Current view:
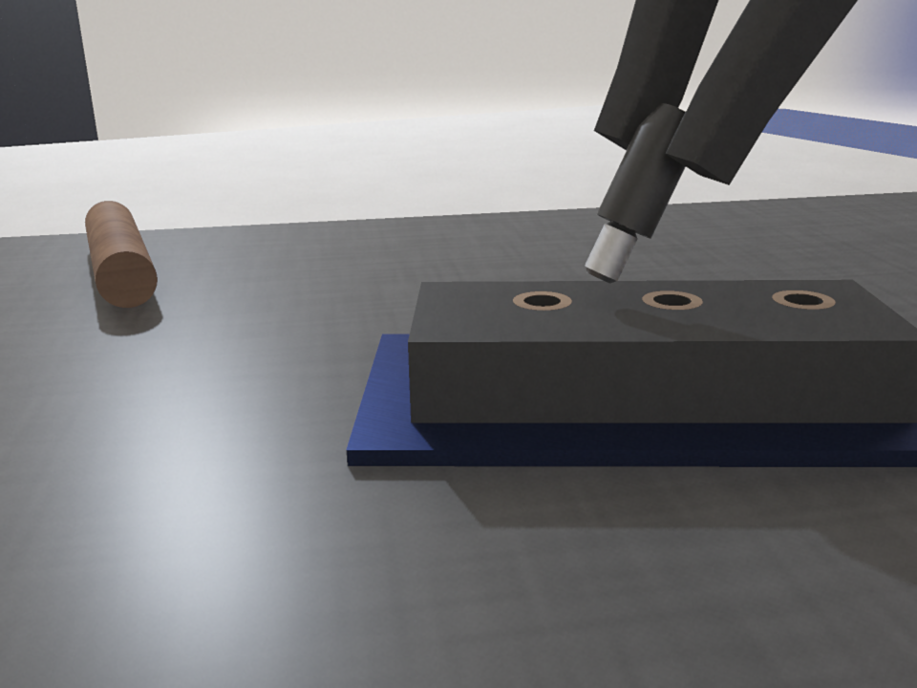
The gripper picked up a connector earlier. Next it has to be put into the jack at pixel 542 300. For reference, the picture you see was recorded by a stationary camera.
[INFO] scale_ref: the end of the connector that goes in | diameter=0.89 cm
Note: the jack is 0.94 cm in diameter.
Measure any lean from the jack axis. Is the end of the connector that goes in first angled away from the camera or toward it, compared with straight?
toward
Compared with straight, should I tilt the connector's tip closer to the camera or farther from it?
Farther from the camera.
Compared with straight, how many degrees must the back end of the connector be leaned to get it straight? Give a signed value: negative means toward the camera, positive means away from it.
-15°
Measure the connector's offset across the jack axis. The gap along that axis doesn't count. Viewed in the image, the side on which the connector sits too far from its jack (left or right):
Right
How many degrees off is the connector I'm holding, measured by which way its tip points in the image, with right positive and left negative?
-23°
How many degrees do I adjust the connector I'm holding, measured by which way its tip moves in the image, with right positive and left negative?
23°
